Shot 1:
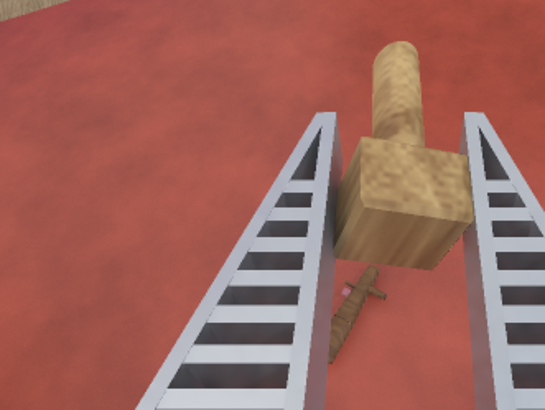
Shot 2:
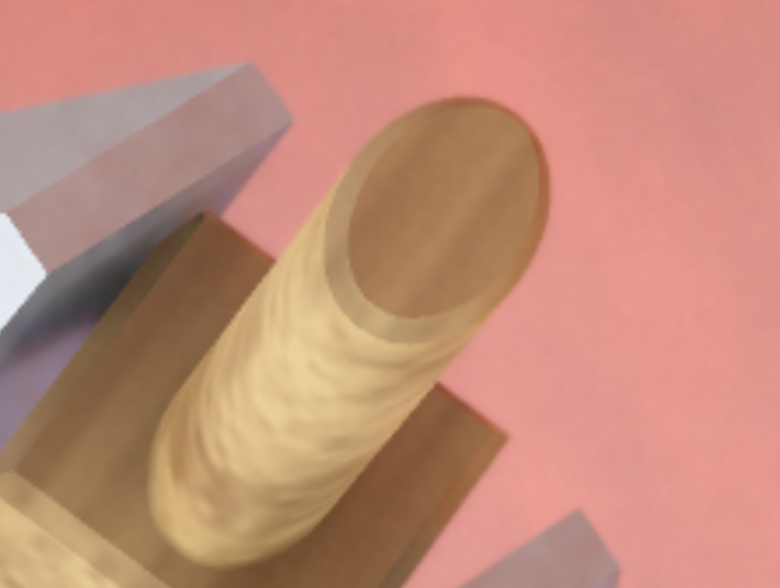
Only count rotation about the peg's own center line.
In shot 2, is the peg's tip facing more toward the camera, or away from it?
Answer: toward
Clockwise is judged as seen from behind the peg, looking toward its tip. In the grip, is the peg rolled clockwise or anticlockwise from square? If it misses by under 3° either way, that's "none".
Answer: clockwise
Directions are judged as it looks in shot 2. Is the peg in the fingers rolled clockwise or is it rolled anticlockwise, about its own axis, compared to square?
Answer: anticlockwise
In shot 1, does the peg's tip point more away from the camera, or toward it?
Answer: away
